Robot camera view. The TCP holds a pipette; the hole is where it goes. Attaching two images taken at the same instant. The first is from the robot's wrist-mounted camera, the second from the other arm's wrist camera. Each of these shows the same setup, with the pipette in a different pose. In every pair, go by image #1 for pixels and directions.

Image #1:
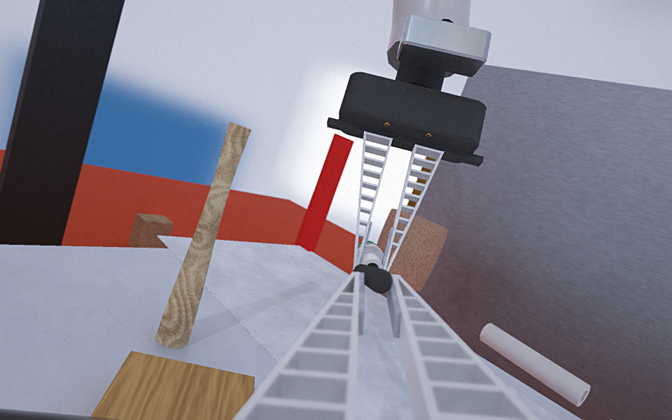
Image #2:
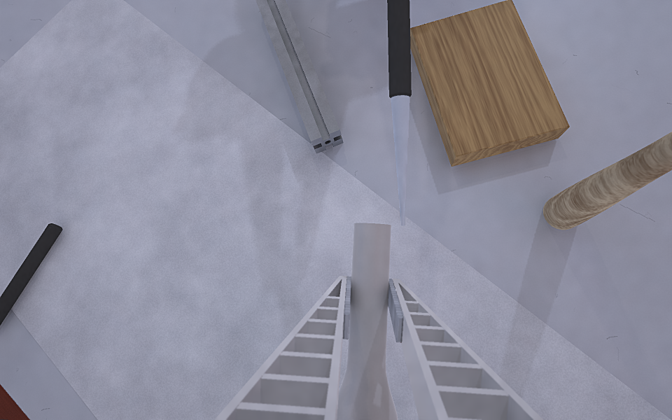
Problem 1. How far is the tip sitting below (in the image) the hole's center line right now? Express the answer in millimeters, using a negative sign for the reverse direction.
-0.8
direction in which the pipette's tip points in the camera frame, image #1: [-0.03, 0.12, 0.99]
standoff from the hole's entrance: 0.2 mm

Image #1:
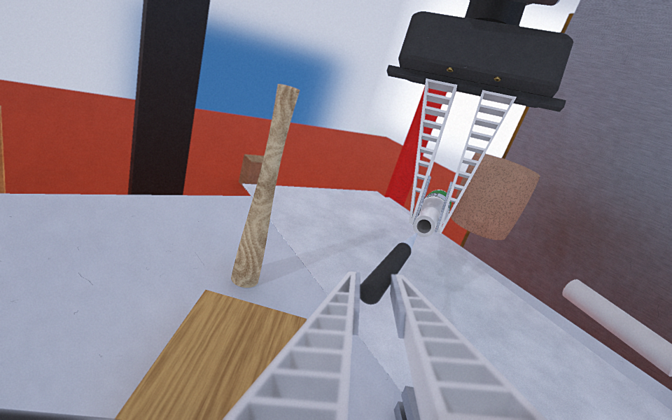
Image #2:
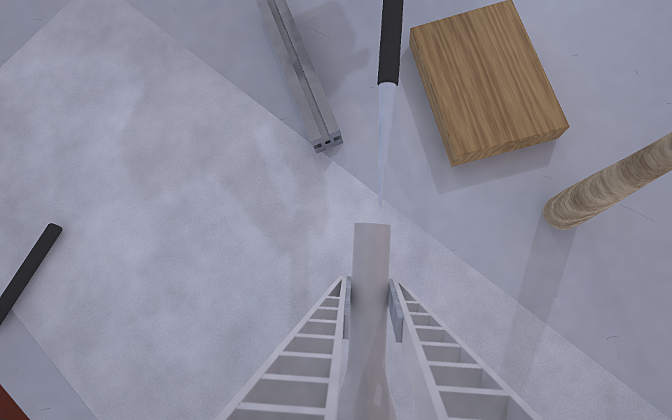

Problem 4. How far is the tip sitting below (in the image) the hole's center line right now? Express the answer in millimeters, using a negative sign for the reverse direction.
+4.0
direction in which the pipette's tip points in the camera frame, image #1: [0.34, -0.12, 0.94]
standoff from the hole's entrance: 8.1 mm

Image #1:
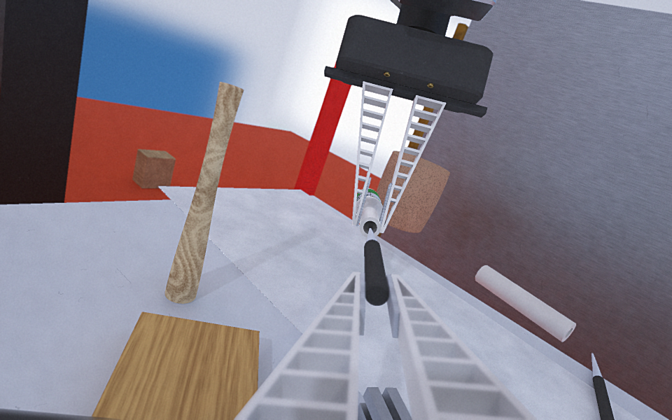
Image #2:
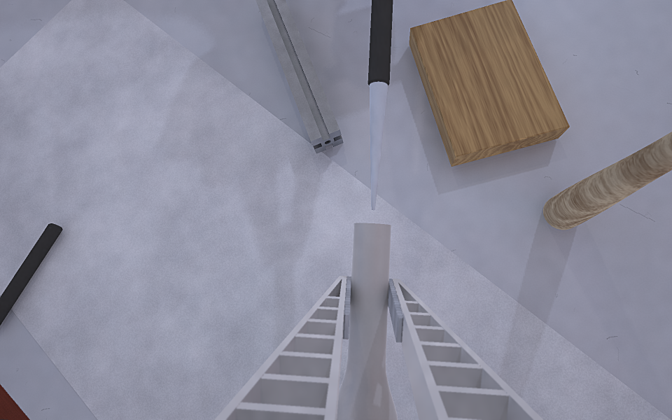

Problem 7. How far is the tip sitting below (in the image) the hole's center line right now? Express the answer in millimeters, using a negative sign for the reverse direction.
0.0
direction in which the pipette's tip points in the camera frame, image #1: [0.07, -0.14, 0.99]
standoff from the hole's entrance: 5.9 mm

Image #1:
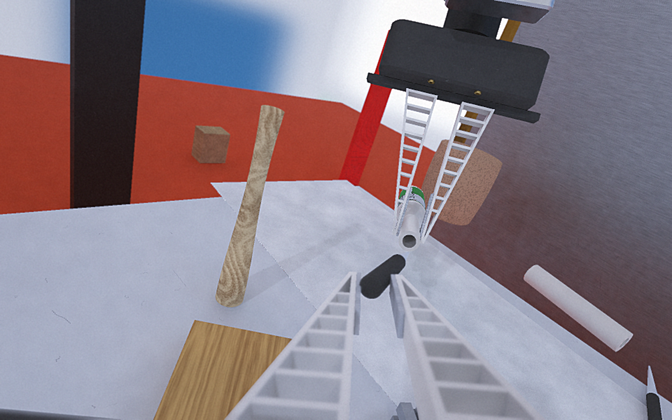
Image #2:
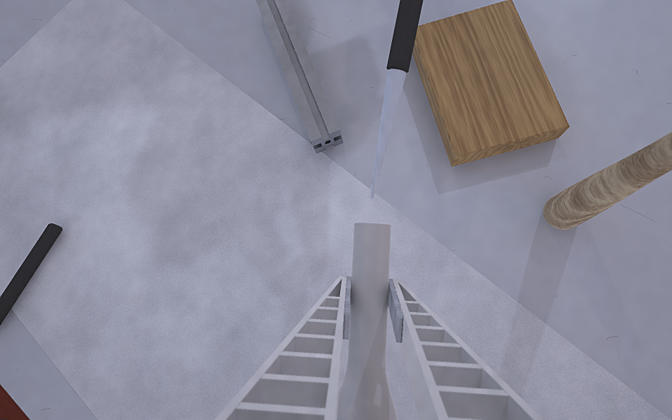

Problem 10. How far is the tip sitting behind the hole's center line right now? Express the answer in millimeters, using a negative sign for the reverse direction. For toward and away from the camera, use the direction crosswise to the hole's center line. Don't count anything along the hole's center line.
+4.8
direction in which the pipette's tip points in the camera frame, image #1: [0.29, 0.01, 0.96]
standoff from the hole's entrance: 11.3 mm

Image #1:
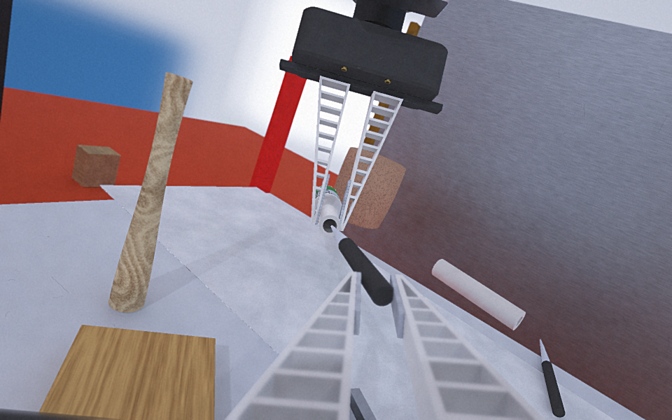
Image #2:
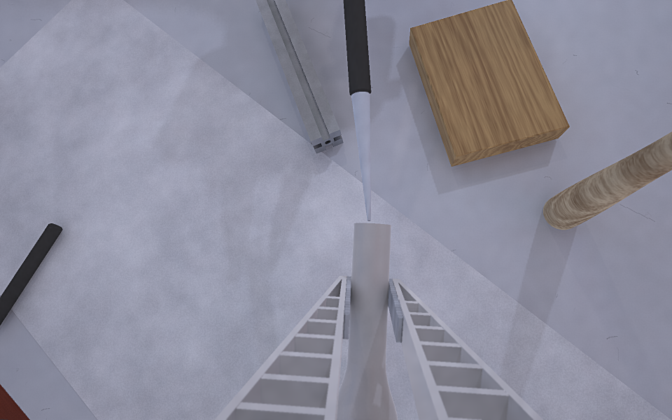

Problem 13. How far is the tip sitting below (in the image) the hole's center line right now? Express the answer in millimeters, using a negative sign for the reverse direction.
+0.1
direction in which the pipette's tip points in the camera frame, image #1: [-0.16, -0.16, 0.97]
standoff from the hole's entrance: 1.3 mm
